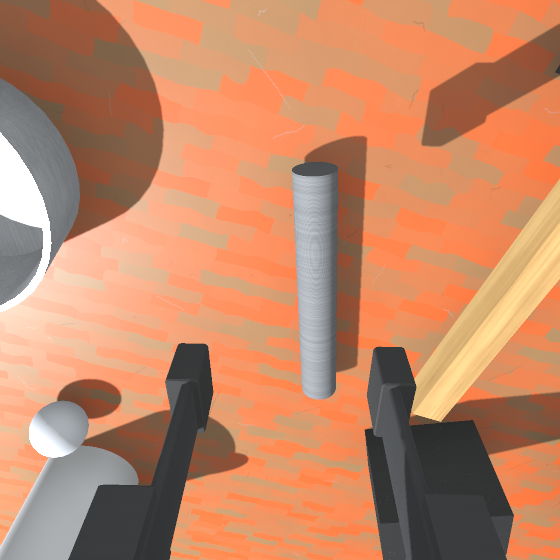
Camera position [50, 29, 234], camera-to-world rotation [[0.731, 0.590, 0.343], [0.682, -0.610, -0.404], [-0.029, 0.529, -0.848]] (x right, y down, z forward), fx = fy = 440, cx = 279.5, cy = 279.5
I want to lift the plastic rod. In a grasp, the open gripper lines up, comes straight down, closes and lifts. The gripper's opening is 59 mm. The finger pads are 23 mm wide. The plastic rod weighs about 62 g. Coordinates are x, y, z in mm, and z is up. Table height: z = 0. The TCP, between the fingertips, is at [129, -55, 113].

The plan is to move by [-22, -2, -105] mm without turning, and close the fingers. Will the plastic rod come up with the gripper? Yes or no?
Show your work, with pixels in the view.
Open fingertips: [208, 220] and [313, 221]
Their height above the table: 8 mm
Way in: a finger hits the plastic rod at [317, 254].
Answer: No

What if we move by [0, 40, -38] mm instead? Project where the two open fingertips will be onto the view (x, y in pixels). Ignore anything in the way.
[286, 253] and [430, 255]

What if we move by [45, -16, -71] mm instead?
[277, 336] and [383, 338]

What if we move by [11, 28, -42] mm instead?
[285, 280] and [420, 282]

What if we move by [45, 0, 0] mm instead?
[297, 426] and [442, 430]
